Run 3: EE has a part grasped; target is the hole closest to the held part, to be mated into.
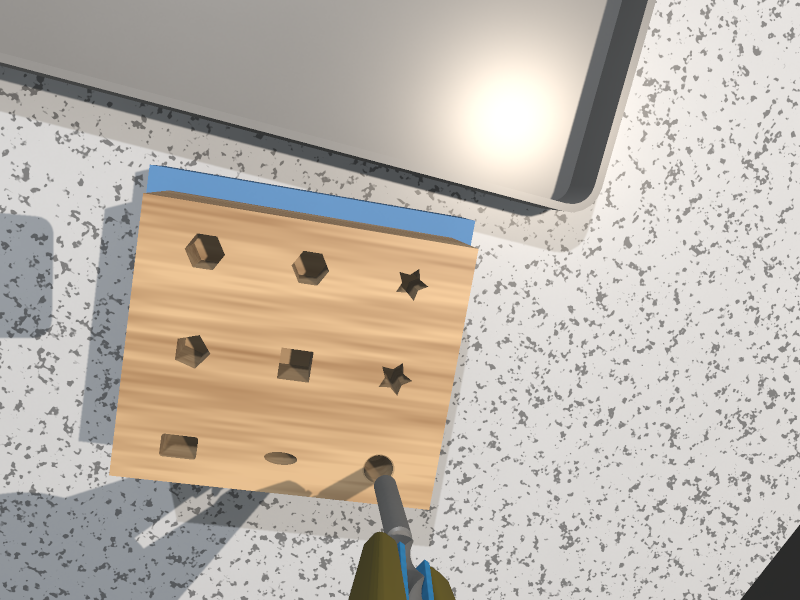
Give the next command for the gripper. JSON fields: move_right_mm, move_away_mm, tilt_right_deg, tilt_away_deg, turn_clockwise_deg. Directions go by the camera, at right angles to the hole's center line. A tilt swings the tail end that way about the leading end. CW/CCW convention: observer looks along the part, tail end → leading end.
{"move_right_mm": -0.6, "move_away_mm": 0.0, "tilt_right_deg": 0, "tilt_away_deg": 0, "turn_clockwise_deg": 0}
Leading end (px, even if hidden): (384, 484)
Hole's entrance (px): (378, 469)
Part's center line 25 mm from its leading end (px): (397, 531)
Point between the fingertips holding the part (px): (406, 560)
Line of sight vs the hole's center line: 23 degrees
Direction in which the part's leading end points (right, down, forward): [-0.13, -0.17, 0.98]
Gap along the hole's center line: 10.3 mm
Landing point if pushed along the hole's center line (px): (380, 469)
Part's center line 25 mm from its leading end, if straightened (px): (397, 531)
